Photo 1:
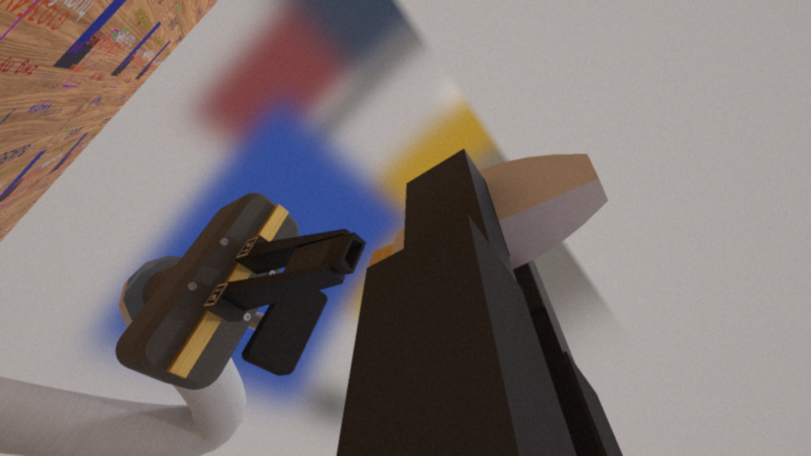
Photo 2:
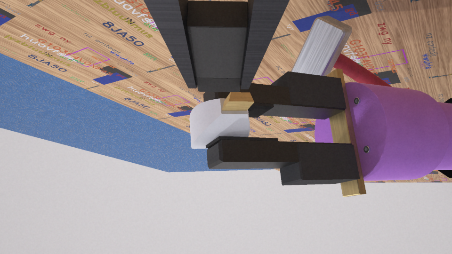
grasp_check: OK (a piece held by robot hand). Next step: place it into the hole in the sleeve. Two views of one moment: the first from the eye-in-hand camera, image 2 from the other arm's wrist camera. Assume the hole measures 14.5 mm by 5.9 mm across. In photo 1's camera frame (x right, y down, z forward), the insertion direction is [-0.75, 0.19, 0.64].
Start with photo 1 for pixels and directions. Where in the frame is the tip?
[373, 264]
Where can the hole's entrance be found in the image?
[353, 252]
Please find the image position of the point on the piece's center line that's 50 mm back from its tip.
[489, 219]
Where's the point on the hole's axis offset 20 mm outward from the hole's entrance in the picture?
[384, 245]
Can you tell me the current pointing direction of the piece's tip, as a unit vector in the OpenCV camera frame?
[-0.81, 0.35, 0.46]
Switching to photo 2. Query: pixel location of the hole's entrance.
[218, 82]
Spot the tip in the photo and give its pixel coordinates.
[241, 96]
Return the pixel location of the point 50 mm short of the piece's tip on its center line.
[217, 127]
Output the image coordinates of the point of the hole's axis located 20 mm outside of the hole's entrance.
[219, 99]
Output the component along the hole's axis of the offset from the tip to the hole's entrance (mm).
19.7 mm
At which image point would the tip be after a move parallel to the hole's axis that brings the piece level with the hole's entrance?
[243, 79]
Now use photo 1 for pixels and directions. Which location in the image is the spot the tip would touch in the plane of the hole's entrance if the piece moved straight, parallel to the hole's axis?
[342, 270]
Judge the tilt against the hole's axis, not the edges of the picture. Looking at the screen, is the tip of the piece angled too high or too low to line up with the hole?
Too low
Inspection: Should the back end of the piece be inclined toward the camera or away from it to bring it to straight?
The back end should be inclined 11° toward the camera.
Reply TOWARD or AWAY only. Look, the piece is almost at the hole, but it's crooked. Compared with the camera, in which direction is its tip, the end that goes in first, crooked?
TOWARD
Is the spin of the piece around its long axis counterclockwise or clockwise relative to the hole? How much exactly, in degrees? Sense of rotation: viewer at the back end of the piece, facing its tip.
clockwise, 6°
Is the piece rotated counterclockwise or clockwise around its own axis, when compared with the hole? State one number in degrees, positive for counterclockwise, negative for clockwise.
-6
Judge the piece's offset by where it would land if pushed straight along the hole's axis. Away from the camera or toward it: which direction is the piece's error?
Toward the camera.
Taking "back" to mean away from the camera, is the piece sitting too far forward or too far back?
too far forward
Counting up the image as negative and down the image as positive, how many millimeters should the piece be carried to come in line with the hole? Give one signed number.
-6.8 mm
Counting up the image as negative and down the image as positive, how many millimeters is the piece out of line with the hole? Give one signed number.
+6.8 mm
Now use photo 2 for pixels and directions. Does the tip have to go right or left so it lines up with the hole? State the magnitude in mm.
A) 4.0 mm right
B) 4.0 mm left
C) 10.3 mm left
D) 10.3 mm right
C
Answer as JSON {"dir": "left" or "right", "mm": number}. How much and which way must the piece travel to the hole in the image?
{"dir": "left", "mm": 10.3}
